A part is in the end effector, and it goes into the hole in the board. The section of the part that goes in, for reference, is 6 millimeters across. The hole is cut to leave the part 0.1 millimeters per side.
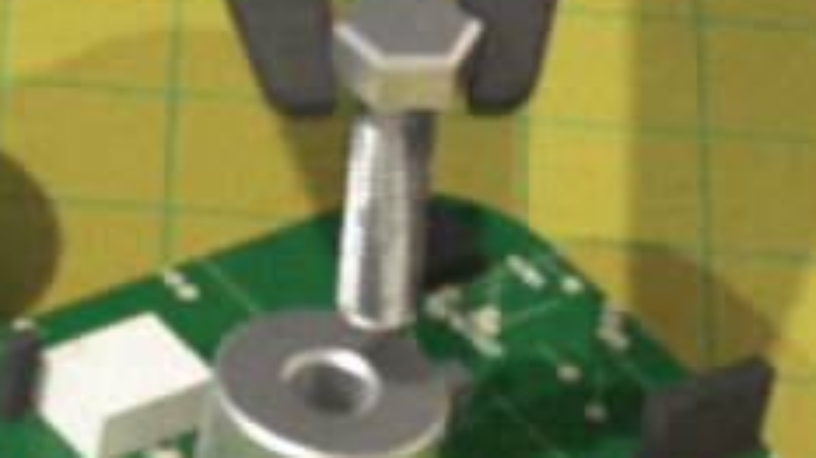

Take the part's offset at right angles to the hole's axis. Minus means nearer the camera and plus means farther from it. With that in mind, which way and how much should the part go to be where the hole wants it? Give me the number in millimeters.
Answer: -0.8 mm

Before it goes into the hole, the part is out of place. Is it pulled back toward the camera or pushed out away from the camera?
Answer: Pushed out

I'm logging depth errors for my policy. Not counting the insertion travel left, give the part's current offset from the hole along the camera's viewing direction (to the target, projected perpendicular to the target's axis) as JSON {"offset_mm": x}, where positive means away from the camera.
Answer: {"offset_mm": 0.8}

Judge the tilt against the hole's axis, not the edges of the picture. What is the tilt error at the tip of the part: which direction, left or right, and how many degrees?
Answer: Right, 4°

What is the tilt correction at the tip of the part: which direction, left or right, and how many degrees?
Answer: Left, 4°

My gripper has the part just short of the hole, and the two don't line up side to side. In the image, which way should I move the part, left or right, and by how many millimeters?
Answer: Left, 2.2 mm
